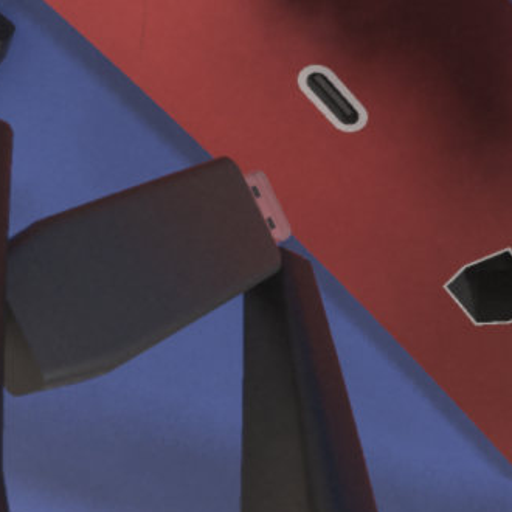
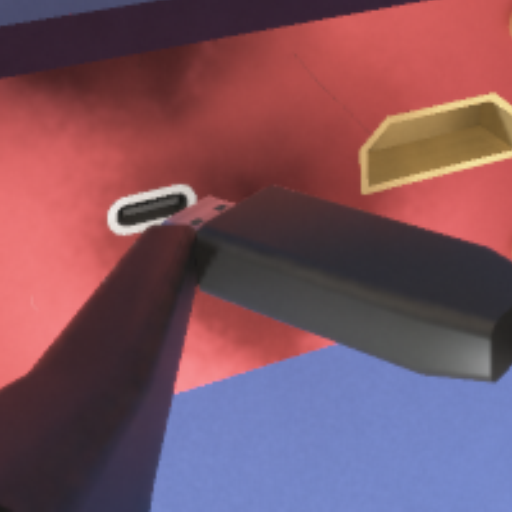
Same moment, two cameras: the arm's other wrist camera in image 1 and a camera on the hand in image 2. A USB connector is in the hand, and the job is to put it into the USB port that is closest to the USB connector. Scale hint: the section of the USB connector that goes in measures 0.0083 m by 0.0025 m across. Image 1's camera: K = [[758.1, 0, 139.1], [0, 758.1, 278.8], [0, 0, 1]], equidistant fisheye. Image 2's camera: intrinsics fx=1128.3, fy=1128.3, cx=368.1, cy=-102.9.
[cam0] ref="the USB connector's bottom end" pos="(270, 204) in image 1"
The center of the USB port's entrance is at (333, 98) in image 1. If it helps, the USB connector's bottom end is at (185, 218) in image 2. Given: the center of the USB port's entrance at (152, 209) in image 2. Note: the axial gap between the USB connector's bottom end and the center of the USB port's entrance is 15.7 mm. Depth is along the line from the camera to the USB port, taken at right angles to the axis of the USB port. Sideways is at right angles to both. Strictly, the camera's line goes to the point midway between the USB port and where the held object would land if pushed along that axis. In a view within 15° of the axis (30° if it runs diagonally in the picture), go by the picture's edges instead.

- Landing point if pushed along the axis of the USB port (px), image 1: (295, 121)
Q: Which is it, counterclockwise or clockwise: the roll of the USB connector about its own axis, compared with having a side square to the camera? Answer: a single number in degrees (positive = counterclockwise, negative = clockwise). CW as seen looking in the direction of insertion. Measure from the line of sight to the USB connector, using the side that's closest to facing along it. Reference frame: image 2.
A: +34
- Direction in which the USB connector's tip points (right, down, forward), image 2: [-0.82, -0.08, 0.56]
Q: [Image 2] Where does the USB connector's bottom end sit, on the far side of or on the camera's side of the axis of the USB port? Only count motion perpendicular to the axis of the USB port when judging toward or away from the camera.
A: Camera's side
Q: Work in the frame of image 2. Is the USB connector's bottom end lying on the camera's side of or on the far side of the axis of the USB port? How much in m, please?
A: Camera's side, 0.0057 m
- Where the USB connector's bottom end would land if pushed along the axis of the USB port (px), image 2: (148, 160)
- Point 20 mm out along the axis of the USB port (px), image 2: (201, 292)
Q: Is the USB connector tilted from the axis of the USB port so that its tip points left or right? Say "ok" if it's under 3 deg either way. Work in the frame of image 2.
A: Left
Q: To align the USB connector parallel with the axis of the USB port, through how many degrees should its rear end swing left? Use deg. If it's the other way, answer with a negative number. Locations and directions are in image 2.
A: +28
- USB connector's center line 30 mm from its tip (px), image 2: (434, 300)
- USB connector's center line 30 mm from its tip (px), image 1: (77, 294)
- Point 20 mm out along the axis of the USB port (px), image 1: (306, 208)
